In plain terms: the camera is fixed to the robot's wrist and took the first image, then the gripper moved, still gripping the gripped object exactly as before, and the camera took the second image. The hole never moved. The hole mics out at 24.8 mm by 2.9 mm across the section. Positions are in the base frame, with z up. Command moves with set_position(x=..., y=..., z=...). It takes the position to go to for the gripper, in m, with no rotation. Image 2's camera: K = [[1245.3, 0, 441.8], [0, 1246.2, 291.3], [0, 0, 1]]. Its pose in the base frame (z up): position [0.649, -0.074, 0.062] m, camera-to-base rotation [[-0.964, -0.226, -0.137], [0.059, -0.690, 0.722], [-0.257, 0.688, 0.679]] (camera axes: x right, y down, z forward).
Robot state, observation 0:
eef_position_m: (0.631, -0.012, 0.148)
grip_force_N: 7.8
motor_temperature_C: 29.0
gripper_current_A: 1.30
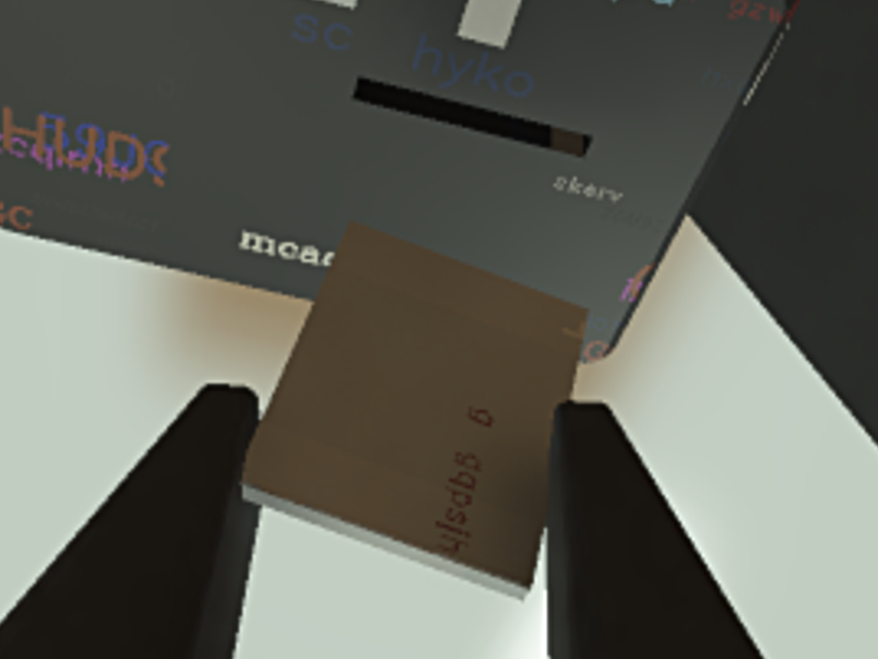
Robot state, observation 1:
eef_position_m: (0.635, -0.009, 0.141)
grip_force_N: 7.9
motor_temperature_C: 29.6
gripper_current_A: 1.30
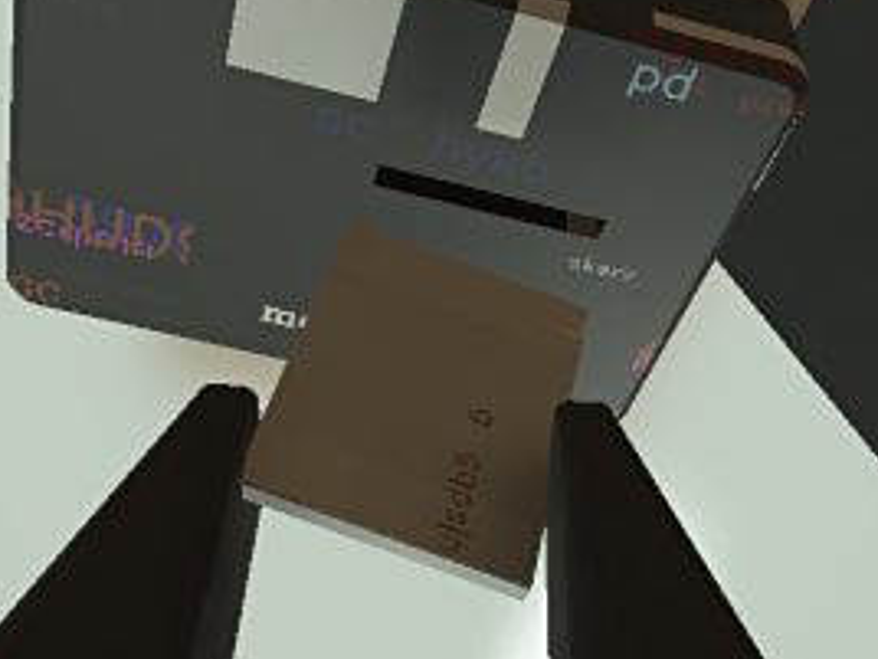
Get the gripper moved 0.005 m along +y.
set_position(x=0.635, y=-0.004, z=0.141)

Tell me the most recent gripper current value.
1.30 A

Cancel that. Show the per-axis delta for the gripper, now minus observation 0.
(0.004, 0.003, -0.007)
